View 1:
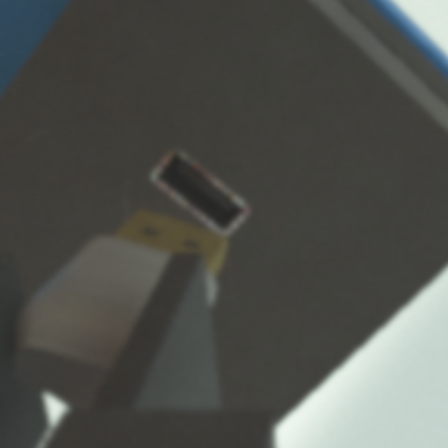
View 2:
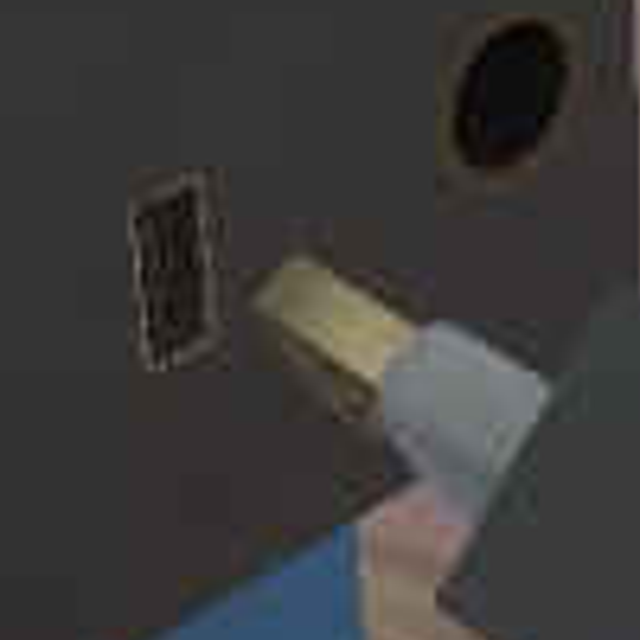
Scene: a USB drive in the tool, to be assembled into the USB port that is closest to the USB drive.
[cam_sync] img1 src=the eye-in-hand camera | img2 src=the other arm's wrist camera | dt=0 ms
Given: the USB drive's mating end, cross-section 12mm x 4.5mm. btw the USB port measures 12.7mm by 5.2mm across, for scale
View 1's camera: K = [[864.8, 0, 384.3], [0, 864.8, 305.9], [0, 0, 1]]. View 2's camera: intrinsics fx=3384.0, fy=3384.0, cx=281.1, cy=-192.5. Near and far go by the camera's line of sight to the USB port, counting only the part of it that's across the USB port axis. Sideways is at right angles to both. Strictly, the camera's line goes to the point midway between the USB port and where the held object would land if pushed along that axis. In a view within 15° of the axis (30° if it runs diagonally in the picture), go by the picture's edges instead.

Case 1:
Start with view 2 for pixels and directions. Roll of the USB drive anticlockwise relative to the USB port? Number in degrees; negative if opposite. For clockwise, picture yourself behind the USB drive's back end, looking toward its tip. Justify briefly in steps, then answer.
Across its tip, its midline runs from (281, 350) to (326, 297)
Matched to the USB port, that would run from (278, 339) to (329, 308)
So it's rolled about 27° anticlockwise
=> 27
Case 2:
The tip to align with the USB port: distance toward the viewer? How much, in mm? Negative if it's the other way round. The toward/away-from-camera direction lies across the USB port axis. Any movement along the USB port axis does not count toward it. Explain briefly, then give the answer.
View 2: tip at (304, 323), USB port at (172, 275)
View 1: tip at (181, 237), USB port at (201, 193)
Let g be the gap along the axis, d the offset away from view 2's camera, and s the offset downward in view 2
s ≈ -1.8 mm
In view 2 it looks 8.8 mm out along the axis: 0.74 g + 0.68 d = 8.8
In view 1 it looks 0.4 mm across the axis (right is positive): -0.88 d - 0.48 s = 0.4
Solving: g = 11.4 mm, d = 0.5 mm
=> 0.5
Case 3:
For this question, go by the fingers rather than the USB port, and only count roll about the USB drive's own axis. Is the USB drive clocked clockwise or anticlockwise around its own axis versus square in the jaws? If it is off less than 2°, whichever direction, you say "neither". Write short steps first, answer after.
Across its tip, its midline runs from (281, 350) to (326, 297)
Square in the fingers, that would run from (286, 354) to (322, 293)
So it's rolled about 17° clockwise
=> clockwise
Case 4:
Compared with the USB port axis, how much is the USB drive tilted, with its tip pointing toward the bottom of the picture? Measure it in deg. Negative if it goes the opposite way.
-1
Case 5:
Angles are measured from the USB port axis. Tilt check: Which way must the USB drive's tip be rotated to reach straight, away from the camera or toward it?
The tip must be rotated 5° away from the camera.
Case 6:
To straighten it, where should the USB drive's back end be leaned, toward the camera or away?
It should be leaned toward the camera.
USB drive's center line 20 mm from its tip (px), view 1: (127, 304)
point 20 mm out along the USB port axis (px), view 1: (170, 250)
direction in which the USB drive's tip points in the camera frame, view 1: [0.09, -0.44, 0.89]
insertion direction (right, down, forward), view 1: [0.00, -0.47, 0.89]
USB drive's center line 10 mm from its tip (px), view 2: (414, 395)
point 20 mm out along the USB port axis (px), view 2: (372, 400)
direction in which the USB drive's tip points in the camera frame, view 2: [-0.68, -0.35, 0.64]
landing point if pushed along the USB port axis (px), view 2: (191, 254)
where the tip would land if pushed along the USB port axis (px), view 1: (198, 205)
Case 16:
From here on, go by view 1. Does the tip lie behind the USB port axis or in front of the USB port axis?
behind
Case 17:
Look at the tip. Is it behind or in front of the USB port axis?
behind
